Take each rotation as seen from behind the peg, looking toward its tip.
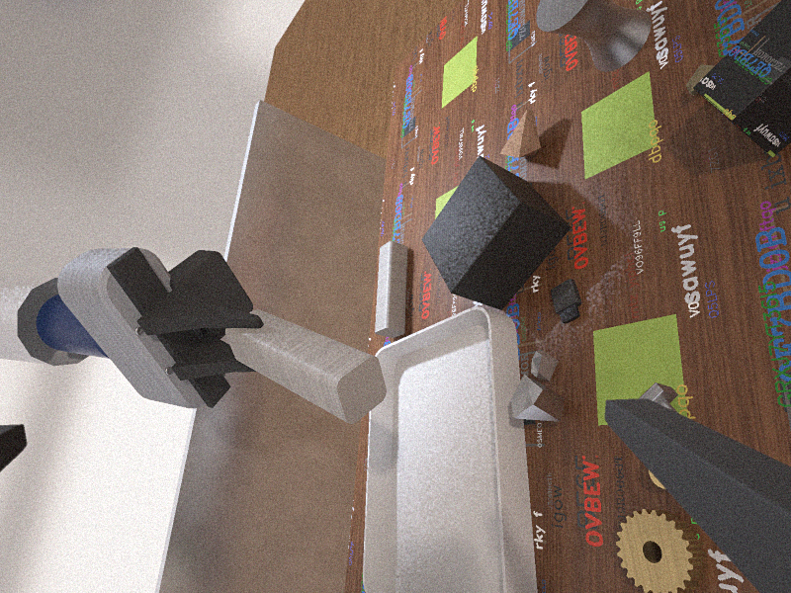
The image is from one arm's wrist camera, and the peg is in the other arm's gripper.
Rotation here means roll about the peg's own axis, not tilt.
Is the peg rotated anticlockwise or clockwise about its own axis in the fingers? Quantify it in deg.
Anticlockwise, 9.0 deg
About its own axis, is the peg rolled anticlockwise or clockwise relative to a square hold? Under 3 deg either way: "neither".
Anticlockwise
